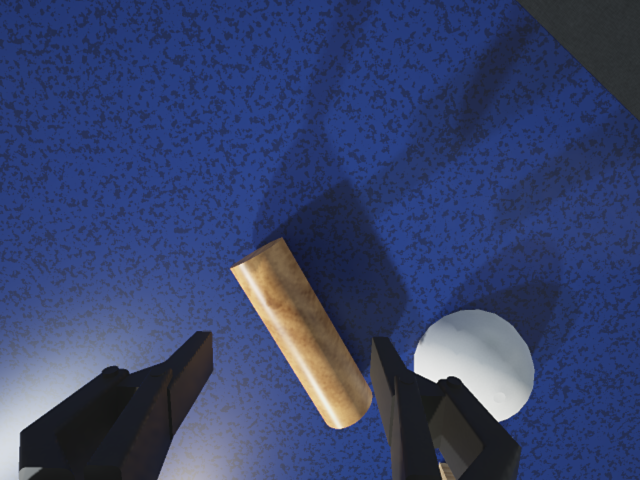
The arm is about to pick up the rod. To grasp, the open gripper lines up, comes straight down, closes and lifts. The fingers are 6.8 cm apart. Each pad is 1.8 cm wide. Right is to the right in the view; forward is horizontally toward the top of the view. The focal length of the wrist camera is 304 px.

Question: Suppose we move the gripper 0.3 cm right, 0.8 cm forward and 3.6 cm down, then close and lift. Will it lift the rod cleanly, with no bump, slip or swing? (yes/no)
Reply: yes

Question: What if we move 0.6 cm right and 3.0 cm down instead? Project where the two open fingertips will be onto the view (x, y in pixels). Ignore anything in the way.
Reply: (243, 320) and (372, 324)
